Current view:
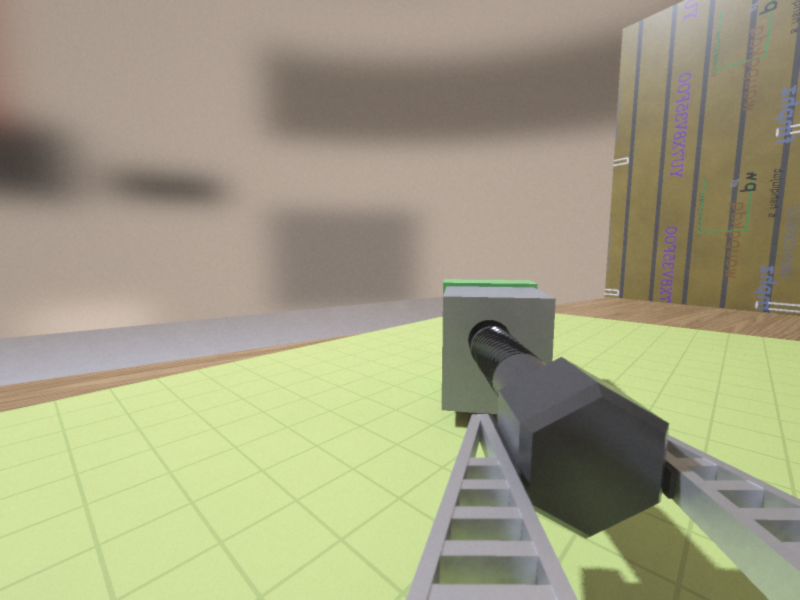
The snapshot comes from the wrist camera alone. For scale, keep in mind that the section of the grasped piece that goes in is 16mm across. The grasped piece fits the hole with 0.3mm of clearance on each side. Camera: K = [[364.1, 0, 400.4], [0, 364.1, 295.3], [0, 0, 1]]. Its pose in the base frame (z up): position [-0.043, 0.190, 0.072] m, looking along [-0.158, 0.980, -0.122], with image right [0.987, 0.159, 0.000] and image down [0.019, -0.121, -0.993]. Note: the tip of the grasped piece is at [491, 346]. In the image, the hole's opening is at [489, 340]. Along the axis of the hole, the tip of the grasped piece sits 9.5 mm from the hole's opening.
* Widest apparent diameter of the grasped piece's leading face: 40 px
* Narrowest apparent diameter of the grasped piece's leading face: 38 px
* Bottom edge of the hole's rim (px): [488, 361]
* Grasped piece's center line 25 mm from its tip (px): [511, 369]
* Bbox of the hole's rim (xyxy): [468, 319, 511, 361]
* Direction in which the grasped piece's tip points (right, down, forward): [0.01, -0.14, 0.99]
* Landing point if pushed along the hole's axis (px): [489, 340]
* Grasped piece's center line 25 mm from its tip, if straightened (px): [498, 368]
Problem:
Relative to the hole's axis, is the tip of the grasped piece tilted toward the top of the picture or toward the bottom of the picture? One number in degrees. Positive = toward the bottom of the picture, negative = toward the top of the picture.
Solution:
-1
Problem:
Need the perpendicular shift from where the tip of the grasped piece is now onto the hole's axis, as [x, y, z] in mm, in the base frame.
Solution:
[0.1, 0.0, -0.1]
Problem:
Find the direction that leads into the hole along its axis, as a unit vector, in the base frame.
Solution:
[0.00, 1.00, 0.00]
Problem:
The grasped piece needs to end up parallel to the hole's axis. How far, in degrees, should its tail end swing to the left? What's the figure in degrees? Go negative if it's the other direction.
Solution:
+9
